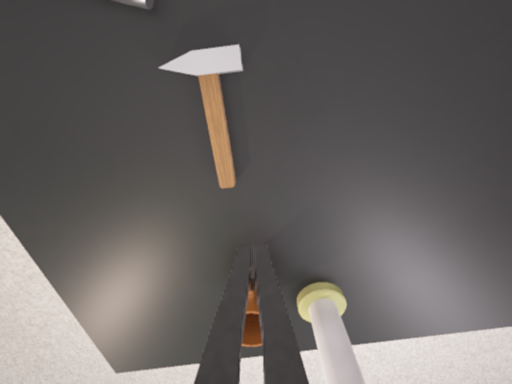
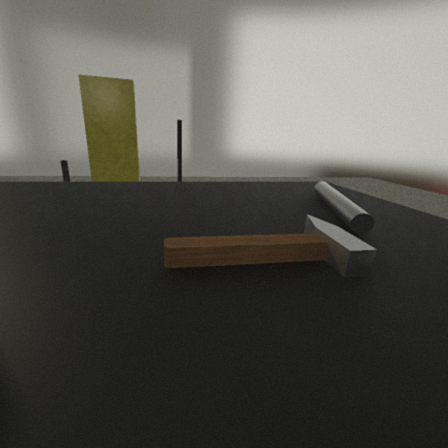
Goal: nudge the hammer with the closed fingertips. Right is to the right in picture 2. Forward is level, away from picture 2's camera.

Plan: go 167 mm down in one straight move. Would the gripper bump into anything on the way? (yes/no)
no
